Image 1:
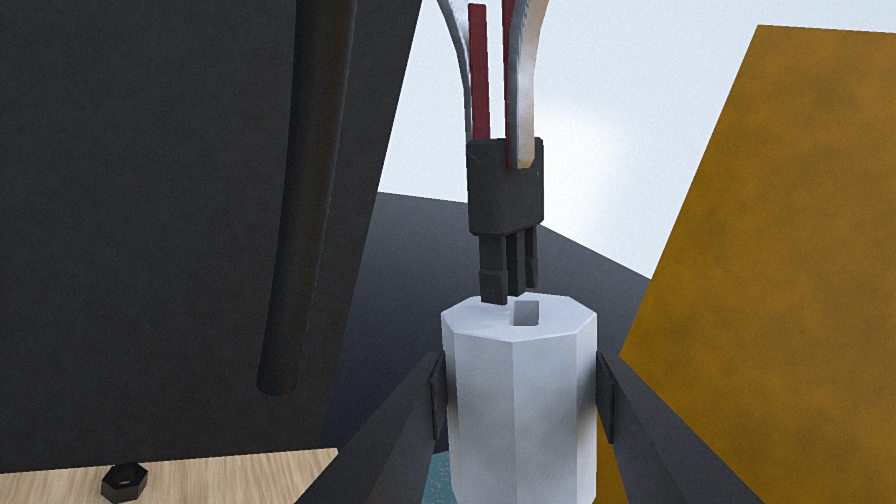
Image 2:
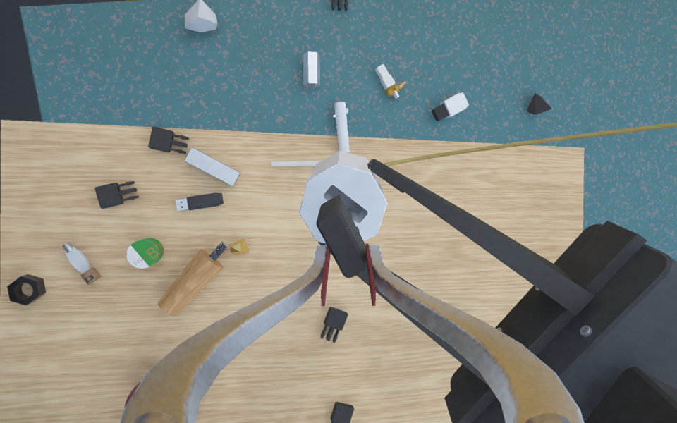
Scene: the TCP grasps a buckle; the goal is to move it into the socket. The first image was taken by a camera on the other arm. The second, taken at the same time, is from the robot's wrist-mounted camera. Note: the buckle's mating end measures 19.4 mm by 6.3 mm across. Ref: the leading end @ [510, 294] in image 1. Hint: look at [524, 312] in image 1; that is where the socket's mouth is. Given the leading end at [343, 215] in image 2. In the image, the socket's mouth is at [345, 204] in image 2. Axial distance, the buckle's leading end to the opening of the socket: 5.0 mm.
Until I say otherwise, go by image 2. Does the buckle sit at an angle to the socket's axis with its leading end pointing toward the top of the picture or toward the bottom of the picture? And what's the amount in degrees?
0 deg
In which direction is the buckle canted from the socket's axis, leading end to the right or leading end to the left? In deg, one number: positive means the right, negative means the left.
0
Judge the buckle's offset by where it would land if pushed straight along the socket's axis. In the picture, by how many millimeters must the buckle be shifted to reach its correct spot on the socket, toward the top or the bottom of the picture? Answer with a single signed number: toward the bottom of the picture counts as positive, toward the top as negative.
-3.5 mm
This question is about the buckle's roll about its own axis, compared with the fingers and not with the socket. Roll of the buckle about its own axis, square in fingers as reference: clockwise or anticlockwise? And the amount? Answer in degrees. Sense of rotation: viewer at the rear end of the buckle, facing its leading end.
Anticlockwise, 26 deg
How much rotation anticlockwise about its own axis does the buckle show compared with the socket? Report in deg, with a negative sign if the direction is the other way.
-25
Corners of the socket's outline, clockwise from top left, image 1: [513, 300], [539, 300], [538, 325], [508, 325]
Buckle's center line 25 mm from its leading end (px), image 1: [507, 191]
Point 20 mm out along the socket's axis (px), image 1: [522, 232]
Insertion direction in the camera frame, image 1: [0.06, 0.98, 0.21]
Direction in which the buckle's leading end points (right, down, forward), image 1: [0.05, 0.98, 0.21]
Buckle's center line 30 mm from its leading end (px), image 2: [342, 238]
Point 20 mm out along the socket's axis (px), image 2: [345, 217]
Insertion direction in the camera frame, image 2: [0.03, -0.25, 0.97]
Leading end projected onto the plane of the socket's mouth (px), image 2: [343, 212]
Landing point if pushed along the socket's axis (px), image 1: [511, 313]
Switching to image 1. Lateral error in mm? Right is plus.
-3.4 mm
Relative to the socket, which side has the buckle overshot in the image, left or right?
Left
